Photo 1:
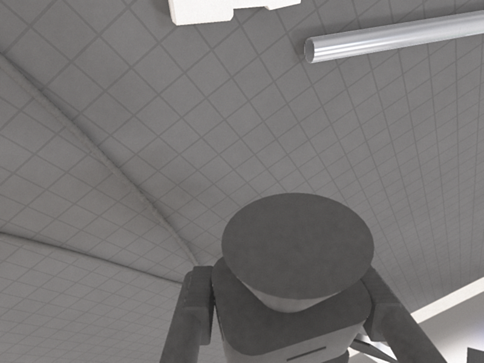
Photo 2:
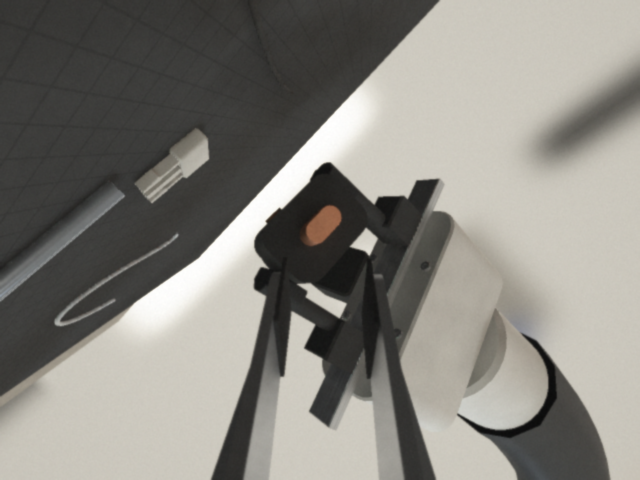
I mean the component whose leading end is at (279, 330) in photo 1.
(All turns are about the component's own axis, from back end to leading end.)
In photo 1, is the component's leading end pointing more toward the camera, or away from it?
Away
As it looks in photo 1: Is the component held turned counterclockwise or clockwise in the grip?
Counterclockwise
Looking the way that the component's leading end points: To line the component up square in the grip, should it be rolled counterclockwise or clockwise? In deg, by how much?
15° clockwise
